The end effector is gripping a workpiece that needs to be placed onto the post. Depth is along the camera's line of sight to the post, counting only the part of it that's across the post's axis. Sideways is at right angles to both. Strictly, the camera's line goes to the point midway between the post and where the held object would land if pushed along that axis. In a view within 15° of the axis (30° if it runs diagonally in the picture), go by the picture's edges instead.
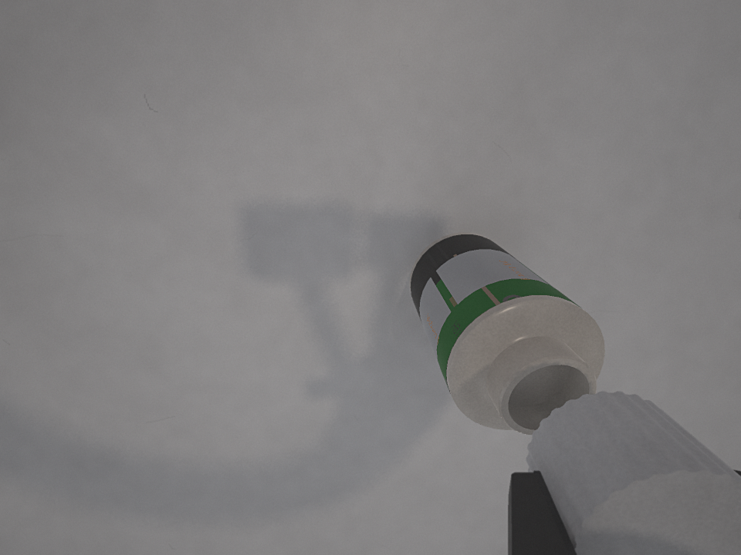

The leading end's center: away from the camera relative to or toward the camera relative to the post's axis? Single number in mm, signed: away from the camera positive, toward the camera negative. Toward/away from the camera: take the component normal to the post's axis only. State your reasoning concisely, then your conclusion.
Leading end at (599, 453), post at (548, 398)
Gap along the axis ≈ 22.8 mm
Pushed straight on, it lands at (550, 390)
Its miss has a component of 6.4 px toward the camera
Scale that way ≈ 2.41 px/mm
Offset = 6.4 / 2.41 = 2.7 mm
Final answer: -2.7
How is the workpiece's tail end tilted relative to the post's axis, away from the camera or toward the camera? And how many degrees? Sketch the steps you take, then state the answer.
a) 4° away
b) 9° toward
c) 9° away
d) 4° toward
If it were straight, the workpiece would be seen about 58° from end-on
It's seen about 49° from end-on
Its tail end leans 58 - 49 = 9° toward the camera, so its leading end points away from the camera
Final answer: b
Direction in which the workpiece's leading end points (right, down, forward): [0.04, -0.27, 0.96]
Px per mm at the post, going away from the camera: 2.4
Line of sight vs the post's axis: 50°
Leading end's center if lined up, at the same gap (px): (597, 462)
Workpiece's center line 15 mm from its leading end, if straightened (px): (647, 514)
